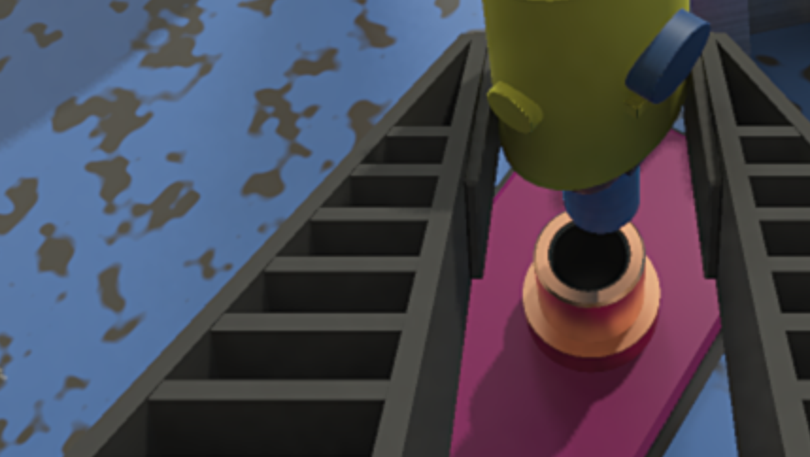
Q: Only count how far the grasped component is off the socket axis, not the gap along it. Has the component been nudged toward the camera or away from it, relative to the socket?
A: Away from it
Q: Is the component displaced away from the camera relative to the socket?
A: Yes
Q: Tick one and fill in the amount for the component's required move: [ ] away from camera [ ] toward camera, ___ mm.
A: Toward camera, 2.6 mm
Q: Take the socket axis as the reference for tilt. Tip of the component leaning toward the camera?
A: No
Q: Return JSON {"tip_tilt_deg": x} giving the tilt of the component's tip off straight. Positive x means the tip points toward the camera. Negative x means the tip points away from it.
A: {"tip_tilt_deg": -2}
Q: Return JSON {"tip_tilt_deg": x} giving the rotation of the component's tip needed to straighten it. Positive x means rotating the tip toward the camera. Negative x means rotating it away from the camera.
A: {"tip_tilt_deg": 2}
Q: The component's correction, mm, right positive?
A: -1.8 mm
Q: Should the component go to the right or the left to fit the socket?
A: It should go to the left.
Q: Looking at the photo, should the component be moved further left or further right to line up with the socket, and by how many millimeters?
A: Further left, 1.8 mm
